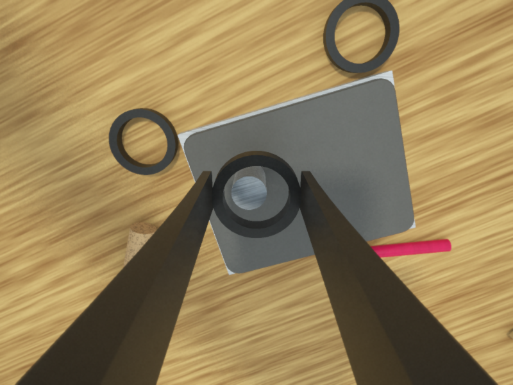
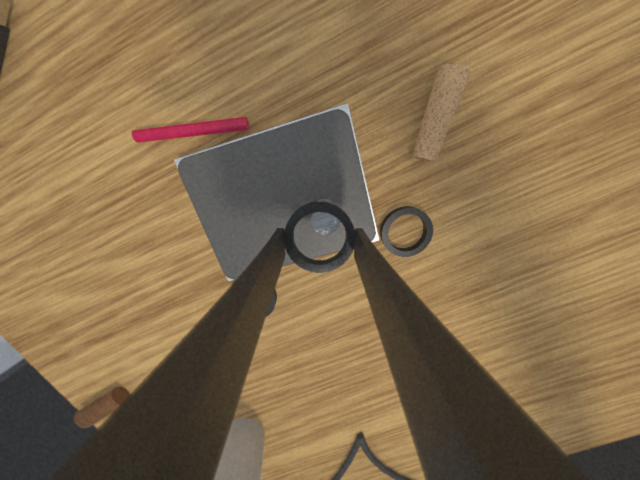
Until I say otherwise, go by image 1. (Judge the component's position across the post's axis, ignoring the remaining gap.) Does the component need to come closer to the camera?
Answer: No.
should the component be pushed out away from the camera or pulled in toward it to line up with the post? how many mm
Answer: pushed out away from the camera, 4 mm
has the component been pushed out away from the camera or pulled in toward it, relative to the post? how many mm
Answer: pulled in toward the camera, 4 mm
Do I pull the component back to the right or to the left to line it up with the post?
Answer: left
